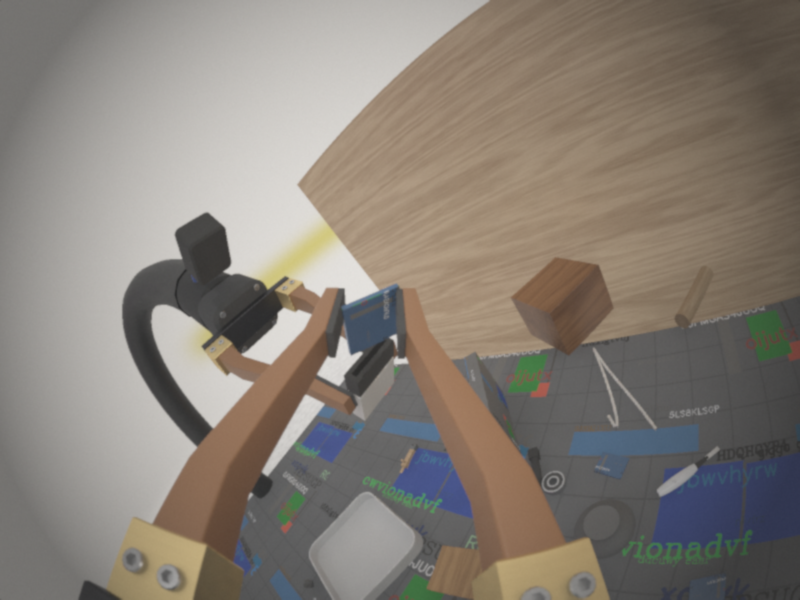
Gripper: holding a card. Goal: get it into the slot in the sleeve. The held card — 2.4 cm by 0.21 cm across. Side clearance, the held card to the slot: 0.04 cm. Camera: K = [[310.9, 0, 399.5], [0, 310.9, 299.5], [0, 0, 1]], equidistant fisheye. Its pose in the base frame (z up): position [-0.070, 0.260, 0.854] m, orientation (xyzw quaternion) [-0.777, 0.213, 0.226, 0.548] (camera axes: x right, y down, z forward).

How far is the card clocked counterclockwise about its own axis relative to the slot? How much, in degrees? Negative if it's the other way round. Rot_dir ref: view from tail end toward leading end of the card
-27

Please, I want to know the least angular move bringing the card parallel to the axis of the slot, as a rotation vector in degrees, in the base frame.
[-4, -1, 2]

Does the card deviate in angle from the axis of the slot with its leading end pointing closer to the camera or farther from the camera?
Farther

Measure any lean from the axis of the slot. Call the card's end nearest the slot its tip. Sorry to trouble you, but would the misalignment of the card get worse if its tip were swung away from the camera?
Yes

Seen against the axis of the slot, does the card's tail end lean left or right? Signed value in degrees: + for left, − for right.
0

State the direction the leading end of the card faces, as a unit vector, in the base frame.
[-0.49, 0.51, -0.70]

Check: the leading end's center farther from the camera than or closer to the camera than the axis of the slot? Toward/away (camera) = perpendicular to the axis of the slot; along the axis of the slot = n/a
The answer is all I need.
Farther

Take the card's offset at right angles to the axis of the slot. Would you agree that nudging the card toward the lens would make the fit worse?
No

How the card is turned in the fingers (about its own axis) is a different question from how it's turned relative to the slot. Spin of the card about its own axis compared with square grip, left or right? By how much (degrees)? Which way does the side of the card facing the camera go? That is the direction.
30° right
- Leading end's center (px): (373, 343)
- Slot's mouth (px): (369, 356)
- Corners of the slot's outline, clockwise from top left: (381, 338), (386, 340), (356, 376), (351, 373)
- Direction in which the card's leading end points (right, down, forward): [-0.03, 0.66, 0.75]
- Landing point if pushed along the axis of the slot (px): (374, 354)
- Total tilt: 5°
